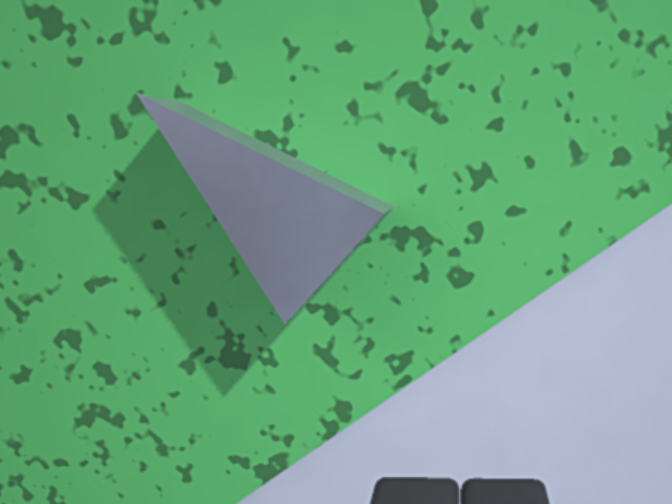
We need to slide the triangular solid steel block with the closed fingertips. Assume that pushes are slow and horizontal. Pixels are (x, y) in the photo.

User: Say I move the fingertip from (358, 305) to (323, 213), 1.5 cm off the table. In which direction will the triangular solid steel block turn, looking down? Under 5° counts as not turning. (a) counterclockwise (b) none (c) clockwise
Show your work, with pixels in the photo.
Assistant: In the photo, it goes mostly up.
The center of mass is at (284, 210).
The push's line passes right of the center of mass.
Pushing up, right of the center of mass, turns it counterclockwise.
Answer: a
